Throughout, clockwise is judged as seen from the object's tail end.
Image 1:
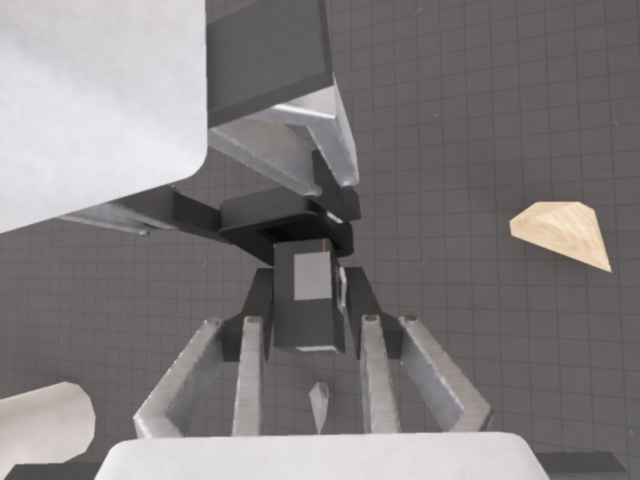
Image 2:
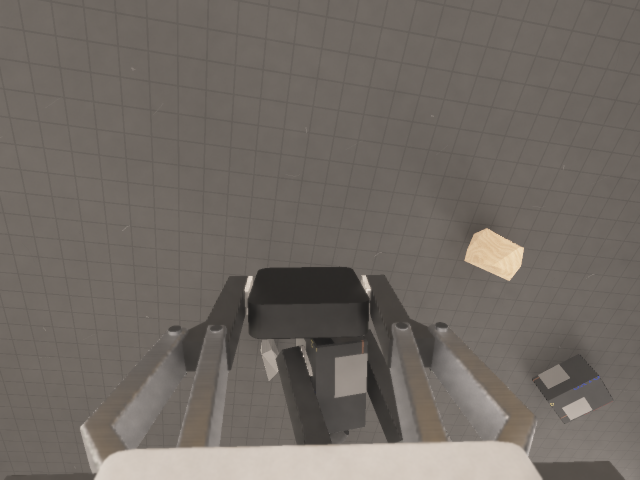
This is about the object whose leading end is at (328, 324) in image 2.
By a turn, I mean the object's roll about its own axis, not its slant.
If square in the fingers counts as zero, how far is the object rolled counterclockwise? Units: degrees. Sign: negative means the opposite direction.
12
